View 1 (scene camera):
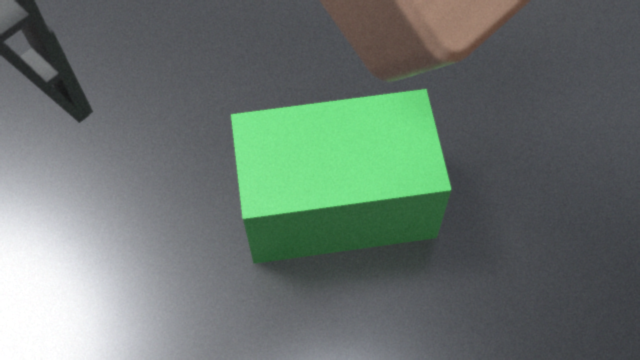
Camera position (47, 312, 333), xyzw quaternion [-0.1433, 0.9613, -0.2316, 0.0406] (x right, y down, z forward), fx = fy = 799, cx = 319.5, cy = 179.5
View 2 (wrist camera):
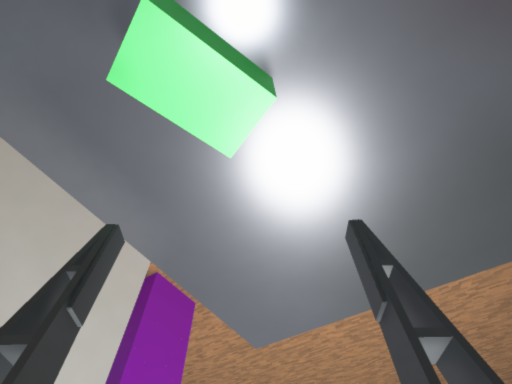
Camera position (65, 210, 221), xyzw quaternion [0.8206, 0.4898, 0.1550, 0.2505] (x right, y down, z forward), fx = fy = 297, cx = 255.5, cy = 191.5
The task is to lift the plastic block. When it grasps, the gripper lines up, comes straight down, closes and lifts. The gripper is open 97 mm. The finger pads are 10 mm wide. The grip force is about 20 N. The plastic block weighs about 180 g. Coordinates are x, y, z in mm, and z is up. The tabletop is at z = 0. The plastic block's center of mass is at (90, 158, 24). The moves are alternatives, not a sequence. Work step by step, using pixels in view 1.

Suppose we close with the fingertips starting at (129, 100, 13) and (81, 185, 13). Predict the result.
Open fingertips: (294, 66) and (339, 247)
Their height above the table: 13 mm
Way in: clear.
The fingers overlap it by 35 mm from their tips.
Width at the pads: 48 mm
Once gripped, the pads press on it about 5° from head-on.
Weight: about 180 g
Center of mass: (337, 178), 5 mm horizontally from the middle of where it's gripped
The pads can hold that.
Answer: It's held firmly, and lifts cleanly.

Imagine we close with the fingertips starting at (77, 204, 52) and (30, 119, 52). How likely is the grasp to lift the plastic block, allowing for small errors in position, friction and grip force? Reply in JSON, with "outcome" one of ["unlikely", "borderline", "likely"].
Open fingertips: (337, 256) and (503, 103)
Their height above the table: 52 mm
Way in: clear.
Between the pads: nothing. They close 4 mm short of it.
Answer: {"outcome": "unlikely"}

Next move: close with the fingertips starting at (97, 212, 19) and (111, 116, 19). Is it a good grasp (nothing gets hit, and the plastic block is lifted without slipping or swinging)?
Open fingertips: (284, 290) and (320, 94)
Their height above the table: 19 mm
Way in: clear.
The fingers overlap it by 29 mm from their tips.
Width at the pads: 53 mm
Once gripped, the pads press on it about 15° from head-on.
Weight: about 180 g
Center of mass: (337, 178), 15 mm horizontally from the middle of where it's gripped
The pads can hold that.
Answer: Yes.
